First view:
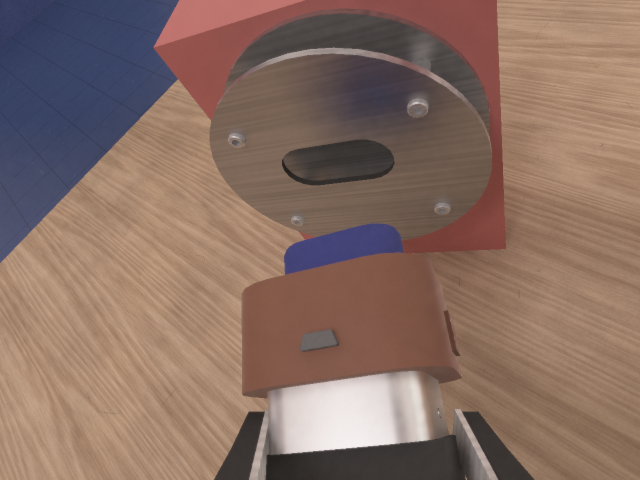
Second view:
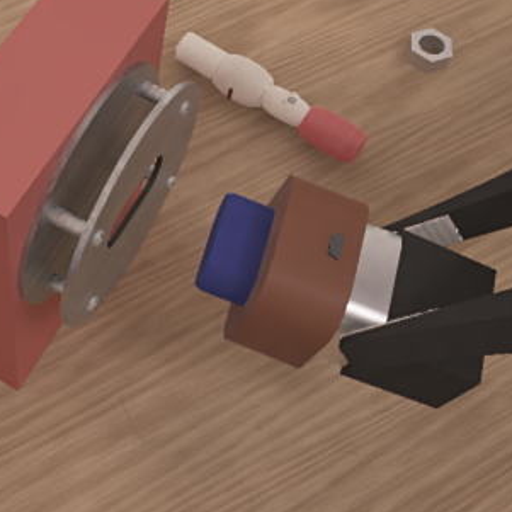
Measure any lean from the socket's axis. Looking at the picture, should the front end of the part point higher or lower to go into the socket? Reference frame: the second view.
higher

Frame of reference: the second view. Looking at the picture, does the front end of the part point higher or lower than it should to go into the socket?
lower

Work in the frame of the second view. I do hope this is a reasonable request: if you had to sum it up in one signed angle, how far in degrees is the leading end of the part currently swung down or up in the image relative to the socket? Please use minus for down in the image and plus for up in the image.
-6°

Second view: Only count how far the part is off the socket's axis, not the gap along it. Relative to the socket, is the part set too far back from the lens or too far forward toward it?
Too far back from the lens, 5.5 mm.

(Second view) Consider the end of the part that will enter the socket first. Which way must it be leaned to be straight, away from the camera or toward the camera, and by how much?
Away from the camera, 13°
